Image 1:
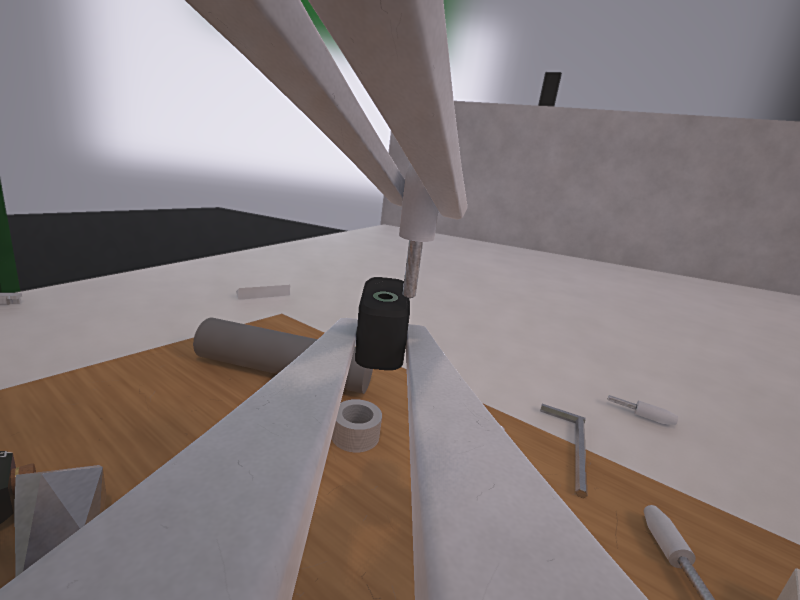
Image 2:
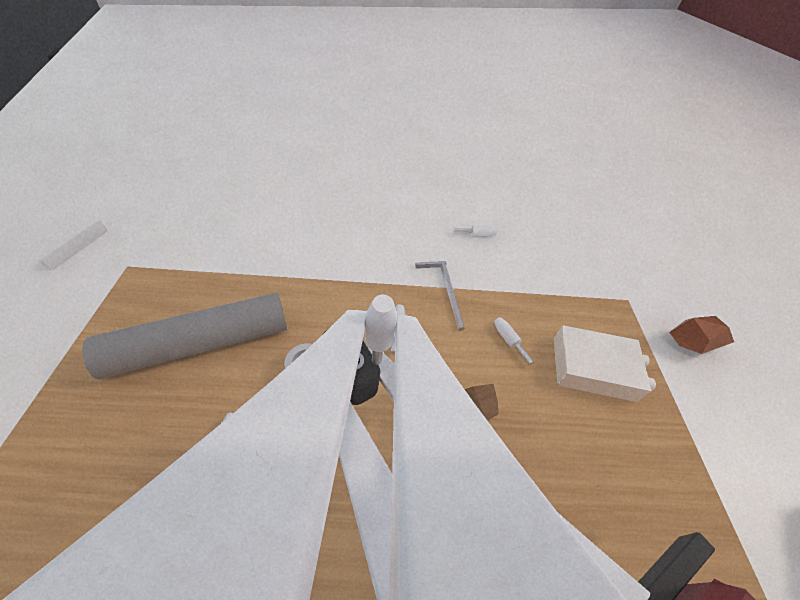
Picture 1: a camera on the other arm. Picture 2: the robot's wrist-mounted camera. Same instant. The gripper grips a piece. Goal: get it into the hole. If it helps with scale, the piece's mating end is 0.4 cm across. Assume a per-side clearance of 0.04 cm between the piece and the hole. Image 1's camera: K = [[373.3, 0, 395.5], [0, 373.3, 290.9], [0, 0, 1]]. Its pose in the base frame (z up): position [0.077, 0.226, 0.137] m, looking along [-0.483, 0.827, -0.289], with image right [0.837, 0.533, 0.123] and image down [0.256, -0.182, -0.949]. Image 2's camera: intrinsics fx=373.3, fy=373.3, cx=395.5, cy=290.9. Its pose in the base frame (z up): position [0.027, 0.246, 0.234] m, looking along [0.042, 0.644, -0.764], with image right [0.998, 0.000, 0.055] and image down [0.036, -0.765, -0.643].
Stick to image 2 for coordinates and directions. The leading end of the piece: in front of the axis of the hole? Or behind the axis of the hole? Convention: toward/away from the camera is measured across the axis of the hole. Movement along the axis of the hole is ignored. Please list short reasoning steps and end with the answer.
Image 2: leading end at (376, 360), hole at (354, 360)
Image 1: leading end at (408, 296), hole at (385, 296)
Let g be the gap along the axis, d the offset away from image 2's camera, and s the offset to the right in image 2
s ≈ 8.9 mm
In image 2 it looks -0.3 mm out along the axis: 0.41 g + 0.91 d - 0.06 s = -0.3
In image 1 it looks 0.8 mm out along the axis: 0.92 g + 0.33 d - 0.21 s = 0.8
Solving: g = 3.4 mm, d = -1.3 mm
Answer: in front
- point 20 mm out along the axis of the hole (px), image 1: (392, 234)
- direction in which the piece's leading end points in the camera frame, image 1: [-0.11, 0.92, 0.38]
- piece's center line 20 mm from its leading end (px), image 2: (379, 336)
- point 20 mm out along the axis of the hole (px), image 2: (354, 336)
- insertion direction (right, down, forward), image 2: [-0.09, 0.57, 0.82]
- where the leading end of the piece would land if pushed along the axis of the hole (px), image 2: (376, 364)
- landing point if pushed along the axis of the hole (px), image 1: (407, 306)
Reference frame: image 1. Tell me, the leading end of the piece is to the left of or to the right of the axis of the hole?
right
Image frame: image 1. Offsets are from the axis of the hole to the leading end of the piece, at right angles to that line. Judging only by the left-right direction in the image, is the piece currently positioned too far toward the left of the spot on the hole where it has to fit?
No
